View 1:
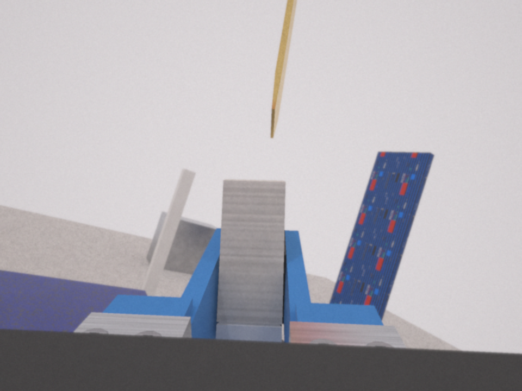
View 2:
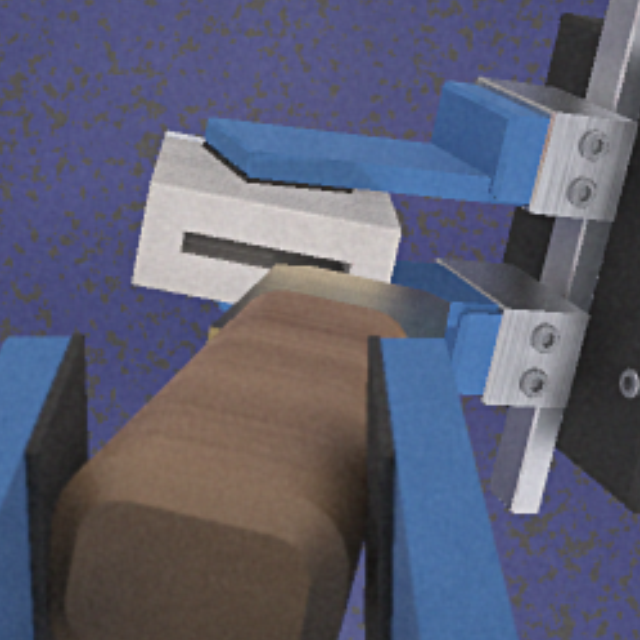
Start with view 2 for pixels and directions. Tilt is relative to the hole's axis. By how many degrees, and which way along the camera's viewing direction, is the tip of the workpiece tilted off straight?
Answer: 10° away from the camera
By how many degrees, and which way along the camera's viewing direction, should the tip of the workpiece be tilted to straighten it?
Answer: 10° toward the camera
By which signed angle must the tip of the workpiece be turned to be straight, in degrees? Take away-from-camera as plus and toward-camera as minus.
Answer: -10°
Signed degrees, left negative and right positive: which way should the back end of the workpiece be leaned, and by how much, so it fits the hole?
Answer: +7°
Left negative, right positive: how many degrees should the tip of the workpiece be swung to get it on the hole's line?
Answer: -7°
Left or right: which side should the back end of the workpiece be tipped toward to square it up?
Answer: Right
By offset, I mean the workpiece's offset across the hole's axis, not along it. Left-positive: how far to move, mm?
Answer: 13.6 mm
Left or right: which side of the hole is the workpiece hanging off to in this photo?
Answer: right
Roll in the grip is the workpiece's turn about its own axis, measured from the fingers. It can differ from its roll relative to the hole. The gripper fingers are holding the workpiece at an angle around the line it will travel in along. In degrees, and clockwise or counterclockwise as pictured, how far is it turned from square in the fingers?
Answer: 11 degrees, clockwise
